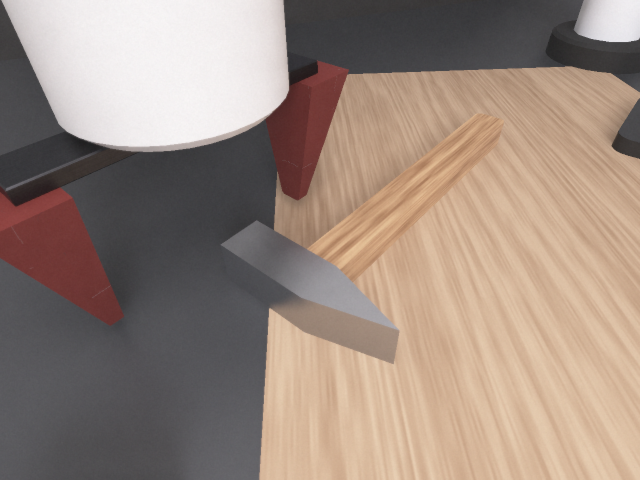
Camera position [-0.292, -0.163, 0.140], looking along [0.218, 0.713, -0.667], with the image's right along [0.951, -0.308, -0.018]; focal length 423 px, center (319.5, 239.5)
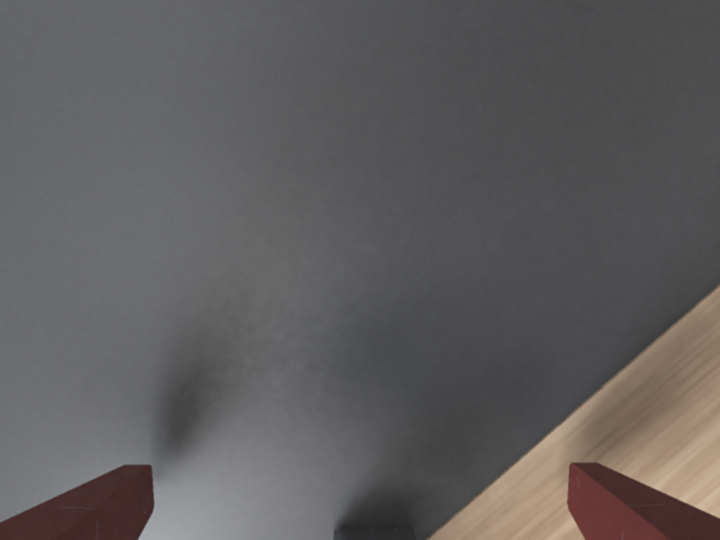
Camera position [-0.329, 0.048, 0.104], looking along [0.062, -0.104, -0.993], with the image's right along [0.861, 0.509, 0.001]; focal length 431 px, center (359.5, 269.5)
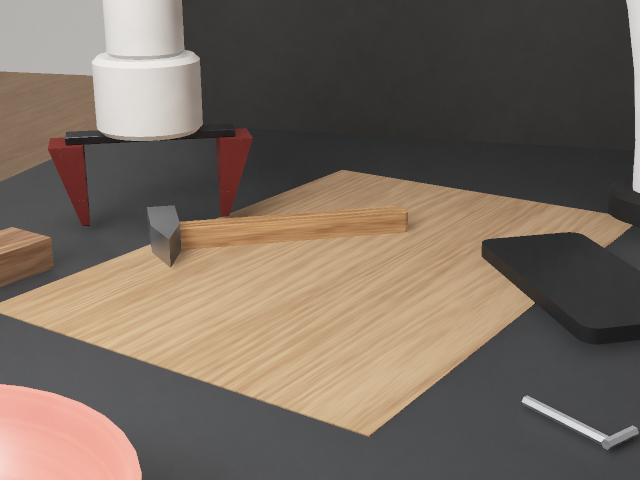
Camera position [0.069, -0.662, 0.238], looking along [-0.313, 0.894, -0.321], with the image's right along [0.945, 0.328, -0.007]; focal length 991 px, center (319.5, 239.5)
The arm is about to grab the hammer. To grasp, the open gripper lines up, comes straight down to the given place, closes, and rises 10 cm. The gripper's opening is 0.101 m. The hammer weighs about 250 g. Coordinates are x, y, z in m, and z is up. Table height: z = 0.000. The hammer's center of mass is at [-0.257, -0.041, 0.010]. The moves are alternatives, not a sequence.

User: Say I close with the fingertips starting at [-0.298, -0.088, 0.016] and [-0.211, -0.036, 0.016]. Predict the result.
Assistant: It's held firmly, and lifts cleanly.

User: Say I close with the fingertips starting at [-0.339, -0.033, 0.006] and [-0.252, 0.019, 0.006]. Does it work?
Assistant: No.

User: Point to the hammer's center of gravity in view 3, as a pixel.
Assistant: [181, 231]

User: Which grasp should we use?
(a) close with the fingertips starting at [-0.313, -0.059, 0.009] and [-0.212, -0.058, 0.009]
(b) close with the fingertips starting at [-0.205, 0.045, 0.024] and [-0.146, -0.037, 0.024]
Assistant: (a)

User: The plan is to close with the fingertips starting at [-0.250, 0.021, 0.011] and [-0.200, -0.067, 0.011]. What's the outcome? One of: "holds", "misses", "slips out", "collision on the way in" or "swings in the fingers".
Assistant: holds

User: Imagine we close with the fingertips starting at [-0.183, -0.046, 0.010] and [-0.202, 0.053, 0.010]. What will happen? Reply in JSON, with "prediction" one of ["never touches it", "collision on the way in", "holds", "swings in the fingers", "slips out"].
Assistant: {"prediction": "swings in the fingers"}

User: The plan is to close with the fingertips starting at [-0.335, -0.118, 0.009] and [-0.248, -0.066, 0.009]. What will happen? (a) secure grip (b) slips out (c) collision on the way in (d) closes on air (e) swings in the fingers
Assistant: c
